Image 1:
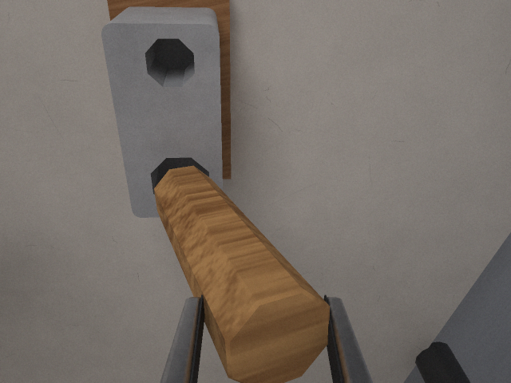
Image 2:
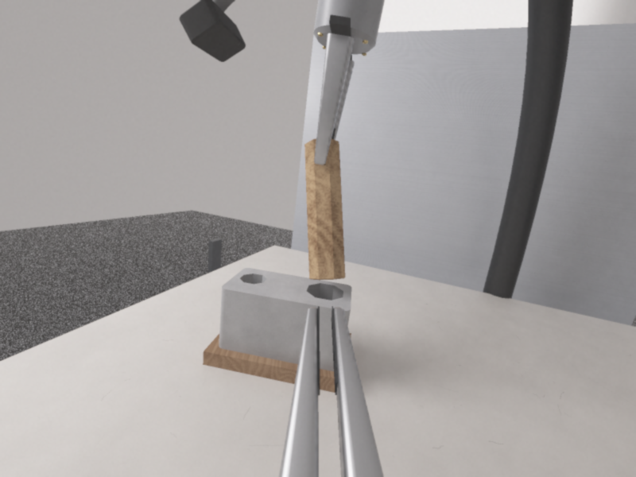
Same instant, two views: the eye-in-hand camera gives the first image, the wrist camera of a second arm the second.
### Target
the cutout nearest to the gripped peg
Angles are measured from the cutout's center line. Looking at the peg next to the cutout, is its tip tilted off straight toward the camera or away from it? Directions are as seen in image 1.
Its tip is tilted off away from the camera.
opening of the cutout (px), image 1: (180, 183)
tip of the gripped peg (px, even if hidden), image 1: (184, 194)
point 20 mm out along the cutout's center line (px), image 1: (179, 199)
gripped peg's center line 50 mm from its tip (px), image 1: (204, 224)
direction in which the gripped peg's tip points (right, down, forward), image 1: [-0.38, -0.33, 0.87]
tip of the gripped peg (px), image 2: (327, 278)
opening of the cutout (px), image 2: (325, 291)
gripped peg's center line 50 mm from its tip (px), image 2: (325, 231)
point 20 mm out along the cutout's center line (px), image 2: (327, 273)
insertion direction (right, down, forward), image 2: [-0.12, 0.97, 0.22]
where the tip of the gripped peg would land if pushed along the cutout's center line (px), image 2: (326, 290)
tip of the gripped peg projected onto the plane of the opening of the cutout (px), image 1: (185, 183)
